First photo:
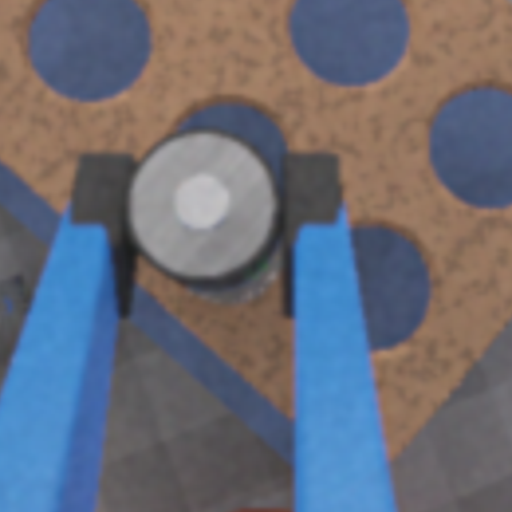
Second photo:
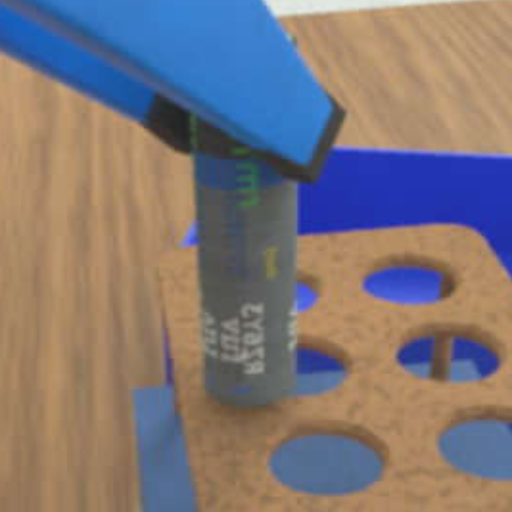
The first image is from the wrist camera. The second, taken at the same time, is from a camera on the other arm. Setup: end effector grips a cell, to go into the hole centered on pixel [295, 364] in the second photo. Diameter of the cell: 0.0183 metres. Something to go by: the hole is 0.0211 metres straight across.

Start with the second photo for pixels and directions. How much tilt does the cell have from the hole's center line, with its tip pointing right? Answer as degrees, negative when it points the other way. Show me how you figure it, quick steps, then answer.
Tip at x=249, y=384
30 mm back along its center line: x=246, y=241
If it were straight, that would be at x=250, y=246
The difference has a component of 4.4 px left
At about 5.52 px/mm, that's 4.4 / 5.52 = 0.8 mm
Its top leans asin(0.8 / 30) = 2° that way, so its tip points right
Answer: +2

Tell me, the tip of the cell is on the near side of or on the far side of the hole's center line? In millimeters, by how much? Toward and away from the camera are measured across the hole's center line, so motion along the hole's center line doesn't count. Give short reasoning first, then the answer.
Tip at x=249, y=384, hole at x=295, y=364
Gap along the axis ≈ 2.3 mm
Pushed straight in, it lands at x=249, y=394
Its miss has a component of 30.3 px to the near side
Scale that way ≈ 2.72 px/mm
Offset = 30.3 / 2.72 = 11.1 mm
Answer: 11.1 mm to the near side

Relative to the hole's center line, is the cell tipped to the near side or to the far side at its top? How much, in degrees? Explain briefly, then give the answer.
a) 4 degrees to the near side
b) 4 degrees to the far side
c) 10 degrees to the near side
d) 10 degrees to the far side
Tip at x=249, y=384
30 mm back along its center line: x=246, y=241
If it were straight, that would be at x=250, y=246
The difference has a component of 5.5 px to the far side
At about 2.53 px/mm, that's 5.5 / 2.53 = 2.2 mm
Its top leans asin(2.2 / 30) = 4° that way, so its tip points to the near side
Answer: b
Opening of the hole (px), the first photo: x=229, y=163
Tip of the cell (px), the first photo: x=228, y=248
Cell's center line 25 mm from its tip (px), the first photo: x=220, y=235
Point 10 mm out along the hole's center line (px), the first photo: x=230, y=156
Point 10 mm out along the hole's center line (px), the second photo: x=296, y=321
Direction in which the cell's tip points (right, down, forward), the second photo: [0.08, 0.82, 0.56]
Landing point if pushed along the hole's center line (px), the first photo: x=228, y=249

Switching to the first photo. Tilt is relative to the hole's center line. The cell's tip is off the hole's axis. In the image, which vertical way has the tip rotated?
Down

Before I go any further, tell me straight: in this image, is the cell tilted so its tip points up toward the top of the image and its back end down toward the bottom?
No

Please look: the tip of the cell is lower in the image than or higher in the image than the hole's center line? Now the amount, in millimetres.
14.4 mm lower

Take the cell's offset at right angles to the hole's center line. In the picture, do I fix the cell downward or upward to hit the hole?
Fix it upward in the picture.
